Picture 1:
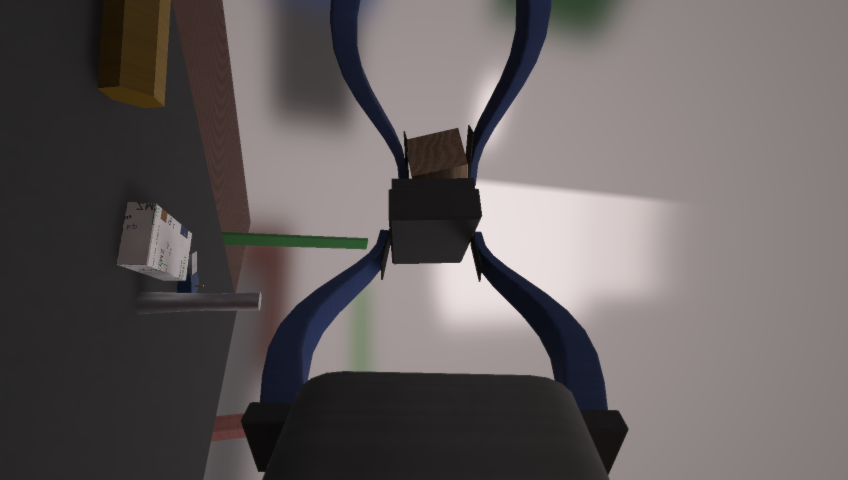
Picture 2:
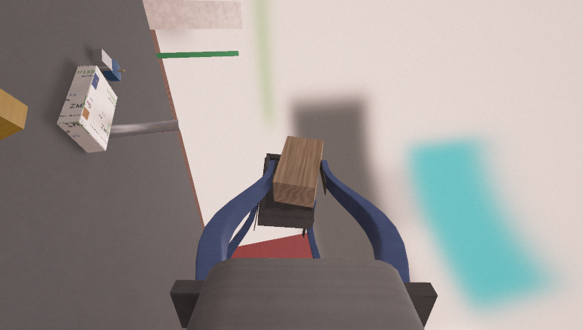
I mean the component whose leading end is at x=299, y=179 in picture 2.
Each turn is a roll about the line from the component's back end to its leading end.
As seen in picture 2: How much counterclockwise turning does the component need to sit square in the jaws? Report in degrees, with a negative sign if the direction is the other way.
11.0

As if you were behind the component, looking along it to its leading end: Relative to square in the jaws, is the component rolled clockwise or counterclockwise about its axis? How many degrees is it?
11.0° clockwise

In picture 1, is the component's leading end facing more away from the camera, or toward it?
toward

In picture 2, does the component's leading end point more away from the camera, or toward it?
away

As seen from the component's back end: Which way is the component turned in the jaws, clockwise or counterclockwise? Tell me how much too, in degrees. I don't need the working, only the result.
11.0° clockwise

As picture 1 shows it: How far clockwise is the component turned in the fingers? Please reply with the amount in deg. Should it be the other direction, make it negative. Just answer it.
-11.0
